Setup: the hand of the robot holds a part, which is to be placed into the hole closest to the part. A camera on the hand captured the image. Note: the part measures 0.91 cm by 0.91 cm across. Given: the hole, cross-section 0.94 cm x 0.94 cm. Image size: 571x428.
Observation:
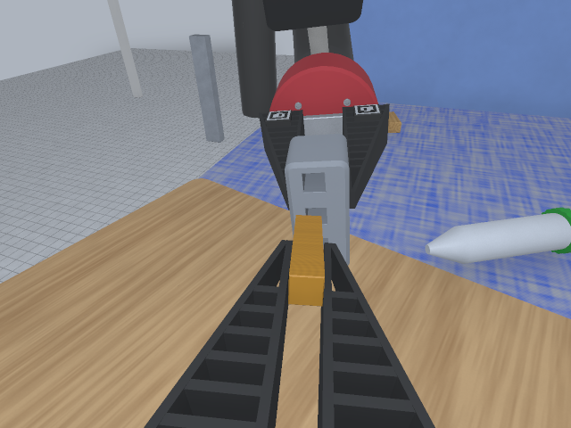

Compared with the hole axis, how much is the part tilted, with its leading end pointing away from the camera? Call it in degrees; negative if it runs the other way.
+14.5
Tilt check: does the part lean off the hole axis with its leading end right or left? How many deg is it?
1.2° left
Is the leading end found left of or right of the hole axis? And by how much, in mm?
0.9 mm left
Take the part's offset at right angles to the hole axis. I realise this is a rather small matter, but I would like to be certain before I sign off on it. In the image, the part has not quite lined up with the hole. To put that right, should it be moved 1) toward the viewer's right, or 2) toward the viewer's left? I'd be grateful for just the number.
1
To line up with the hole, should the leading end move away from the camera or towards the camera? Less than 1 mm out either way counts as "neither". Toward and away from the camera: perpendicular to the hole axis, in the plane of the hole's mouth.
neither
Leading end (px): (308, 226)
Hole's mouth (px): (313, 183)
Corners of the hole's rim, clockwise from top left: (301, 174), (324, 173), (325, 191), (303, 192)
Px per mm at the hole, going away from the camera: 2.0
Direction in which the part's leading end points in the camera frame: [0.07, -0.37, 0.93]
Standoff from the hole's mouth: 29.4 mm
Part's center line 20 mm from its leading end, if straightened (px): (305, 267)
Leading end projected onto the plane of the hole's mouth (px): (311, 182)
